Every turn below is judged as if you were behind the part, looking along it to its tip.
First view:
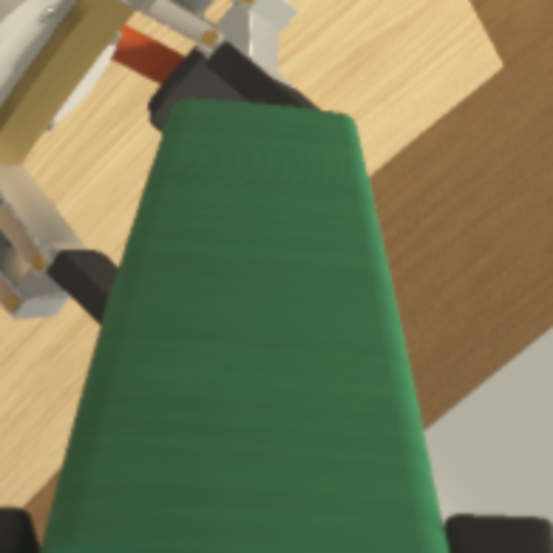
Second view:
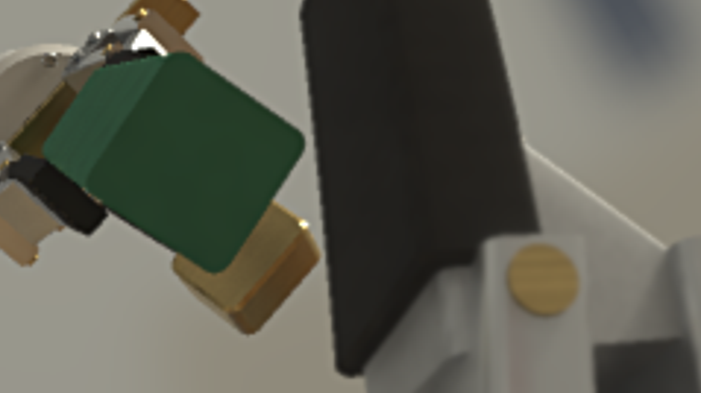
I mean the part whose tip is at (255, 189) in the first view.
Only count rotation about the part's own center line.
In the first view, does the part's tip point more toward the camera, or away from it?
Away
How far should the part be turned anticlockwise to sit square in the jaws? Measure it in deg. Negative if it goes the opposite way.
8.0
